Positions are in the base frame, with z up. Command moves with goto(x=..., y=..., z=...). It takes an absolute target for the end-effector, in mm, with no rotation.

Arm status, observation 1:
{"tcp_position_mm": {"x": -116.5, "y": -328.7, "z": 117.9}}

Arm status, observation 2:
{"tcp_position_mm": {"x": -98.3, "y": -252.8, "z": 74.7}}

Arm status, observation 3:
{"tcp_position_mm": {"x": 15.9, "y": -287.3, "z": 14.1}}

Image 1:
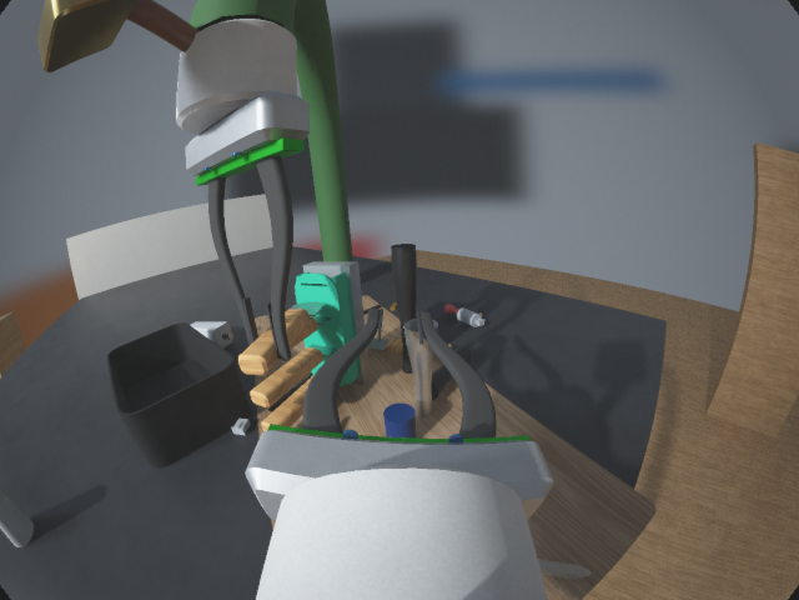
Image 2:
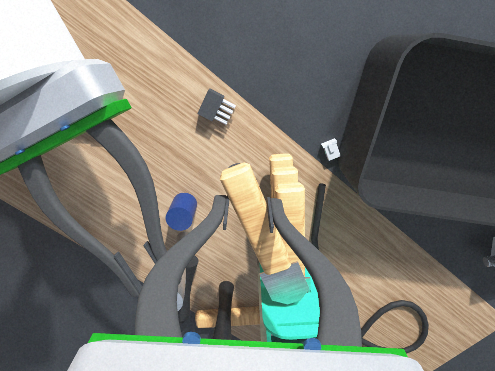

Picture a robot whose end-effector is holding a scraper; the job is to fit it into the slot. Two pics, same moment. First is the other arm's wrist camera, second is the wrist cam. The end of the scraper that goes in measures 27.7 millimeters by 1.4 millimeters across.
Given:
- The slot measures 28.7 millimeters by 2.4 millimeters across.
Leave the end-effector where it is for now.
goto(x=15.9, y=-287.3, z=14.1)
